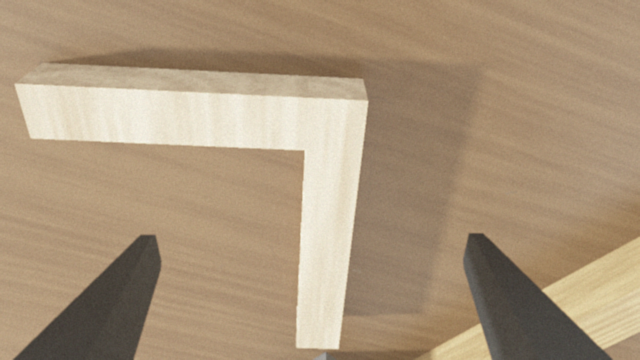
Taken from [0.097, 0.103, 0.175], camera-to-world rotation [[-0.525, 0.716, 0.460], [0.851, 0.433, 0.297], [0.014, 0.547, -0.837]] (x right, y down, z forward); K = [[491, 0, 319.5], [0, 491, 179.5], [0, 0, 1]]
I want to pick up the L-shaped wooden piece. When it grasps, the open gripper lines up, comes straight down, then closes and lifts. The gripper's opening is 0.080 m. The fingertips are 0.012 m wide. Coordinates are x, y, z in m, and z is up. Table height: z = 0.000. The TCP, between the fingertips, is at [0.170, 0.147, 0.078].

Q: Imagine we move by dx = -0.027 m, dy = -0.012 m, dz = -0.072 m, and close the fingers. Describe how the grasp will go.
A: The fingers miss it, and close on air.

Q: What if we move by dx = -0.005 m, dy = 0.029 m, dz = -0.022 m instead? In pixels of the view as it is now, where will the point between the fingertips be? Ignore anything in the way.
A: [399, 228]

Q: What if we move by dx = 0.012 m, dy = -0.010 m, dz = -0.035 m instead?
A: [268, 188]

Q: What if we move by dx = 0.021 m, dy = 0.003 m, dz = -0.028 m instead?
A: [286, 236]
